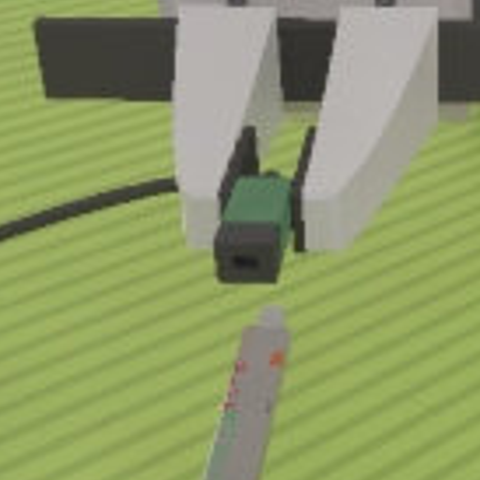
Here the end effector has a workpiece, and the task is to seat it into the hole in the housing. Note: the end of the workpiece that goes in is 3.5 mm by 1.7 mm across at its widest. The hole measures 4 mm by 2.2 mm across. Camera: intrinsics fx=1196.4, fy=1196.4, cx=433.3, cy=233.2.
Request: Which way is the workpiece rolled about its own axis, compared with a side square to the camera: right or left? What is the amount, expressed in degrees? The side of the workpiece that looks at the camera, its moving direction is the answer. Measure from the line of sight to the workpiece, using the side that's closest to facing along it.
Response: Unclear from this view: somewhere between 24 deg left and 21 deg right. A closer look or another angle would help.
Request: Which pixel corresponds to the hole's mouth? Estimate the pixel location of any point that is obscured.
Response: [244, 262]
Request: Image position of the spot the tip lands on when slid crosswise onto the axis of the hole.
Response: [223, 327]
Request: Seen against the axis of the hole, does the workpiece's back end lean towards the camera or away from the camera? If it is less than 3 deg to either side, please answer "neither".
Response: Away
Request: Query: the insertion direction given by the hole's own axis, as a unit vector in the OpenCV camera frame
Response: [0.03, -0.49, 0.87]
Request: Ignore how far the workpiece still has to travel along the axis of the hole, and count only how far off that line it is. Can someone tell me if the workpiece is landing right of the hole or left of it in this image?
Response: It's landing right of it.
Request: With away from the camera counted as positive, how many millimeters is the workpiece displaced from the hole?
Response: -5.5 mm
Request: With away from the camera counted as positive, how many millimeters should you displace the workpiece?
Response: 5.5 mm
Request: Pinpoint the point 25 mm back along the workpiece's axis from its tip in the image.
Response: [241, 440]
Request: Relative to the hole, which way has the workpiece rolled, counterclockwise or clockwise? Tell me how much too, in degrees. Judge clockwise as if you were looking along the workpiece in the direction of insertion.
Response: Unclear from this view: somewhere between 28 deg clockwise and 17 deg counterclockwise. I'd look again from closer, or from another side.
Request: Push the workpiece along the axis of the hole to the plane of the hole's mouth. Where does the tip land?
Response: [291, 246]
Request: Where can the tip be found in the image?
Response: [274, 310]
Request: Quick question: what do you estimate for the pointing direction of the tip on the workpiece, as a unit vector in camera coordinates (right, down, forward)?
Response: [0.07, -0.64, 0.77]
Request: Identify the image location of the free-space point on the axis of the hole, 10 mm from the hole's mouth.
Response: [234, 295]
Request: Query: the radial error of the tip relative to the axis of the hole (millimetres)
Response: 8.5 mm
